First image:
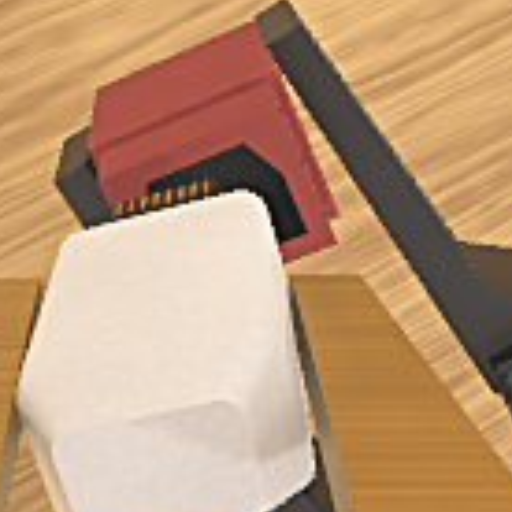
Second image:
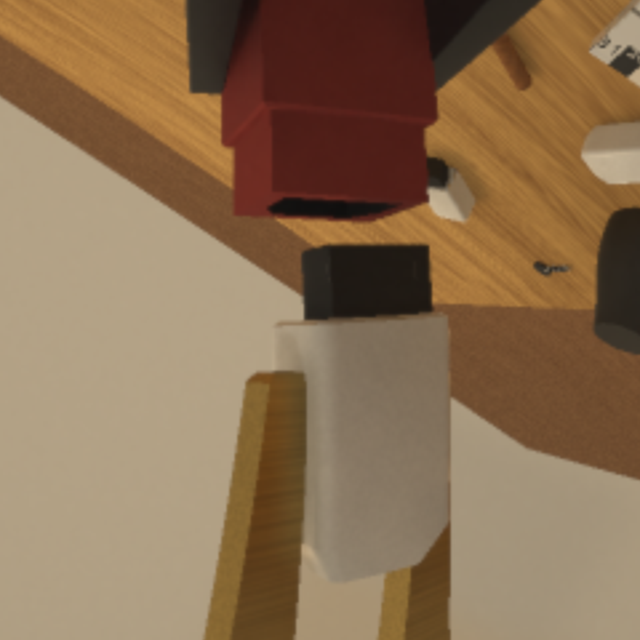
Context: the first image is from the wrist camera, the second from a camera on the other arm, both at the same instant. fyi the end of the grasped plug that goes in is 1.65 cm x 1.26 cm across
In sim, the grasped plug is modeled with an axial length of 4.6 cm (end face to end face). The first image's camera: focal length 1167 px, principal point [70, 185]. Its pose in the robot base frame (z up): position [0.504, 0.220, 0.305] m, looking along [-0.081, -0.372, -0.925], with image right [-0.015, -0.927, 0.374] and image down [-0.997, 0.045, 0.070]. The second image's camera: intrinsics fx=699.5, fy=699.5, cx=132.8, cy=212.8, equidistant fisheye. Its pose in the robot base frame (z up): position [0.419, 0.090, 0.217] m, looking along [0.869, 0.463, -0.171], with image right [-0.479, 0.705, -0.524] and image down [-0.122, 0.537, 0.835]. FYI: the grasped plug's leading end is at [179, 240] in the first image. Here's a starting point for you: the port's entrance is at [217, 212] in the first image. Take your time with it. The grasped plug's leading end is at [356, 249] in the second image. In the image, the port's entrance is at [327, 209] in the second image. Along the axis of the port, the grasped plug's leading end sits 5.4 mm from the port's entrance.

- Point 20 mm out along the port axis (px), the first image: [227, 282]
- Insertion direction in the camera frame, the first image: [0.07, -0.33, 0.94]
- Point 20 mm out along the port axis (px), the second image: [326, 352]
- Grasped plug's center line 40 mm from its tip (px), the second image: [362, 526]
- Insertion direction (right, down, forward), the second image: [0.03, -0.99, 0.17]
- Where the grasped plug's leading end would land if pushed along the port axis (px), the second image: [356, 211]
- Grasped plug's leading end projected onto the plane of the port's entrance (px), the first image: [178, 223]
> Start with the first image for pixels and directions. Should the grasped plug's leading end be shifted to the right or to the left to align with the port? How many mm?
Right, 4.7 mm
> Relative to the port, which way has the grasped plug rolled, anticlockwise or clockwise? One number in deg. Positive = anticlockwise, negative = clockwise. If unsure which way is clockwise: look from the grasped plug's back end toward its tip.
-7.4
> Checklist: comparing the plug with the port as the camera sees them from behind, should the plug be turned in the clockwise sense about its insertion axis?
No
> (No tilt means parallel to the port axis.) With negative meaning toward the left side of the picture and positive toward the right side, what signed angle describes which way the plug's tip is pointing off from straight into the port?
+2.9°
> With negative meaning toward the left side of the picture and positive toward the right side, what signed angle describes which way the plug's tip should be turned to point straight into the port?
-2.9°
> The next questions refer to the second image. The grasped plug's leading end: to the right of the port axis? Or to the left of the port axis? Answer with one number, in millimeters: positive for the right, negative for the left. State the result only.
4.2
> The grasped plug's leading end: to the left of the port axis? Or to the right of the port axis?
Right
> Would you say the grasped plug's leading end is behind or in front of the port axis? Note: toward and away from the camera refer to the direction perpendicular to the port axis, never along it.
Behind
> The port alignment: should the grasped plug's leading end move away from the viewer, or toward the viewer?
Toward
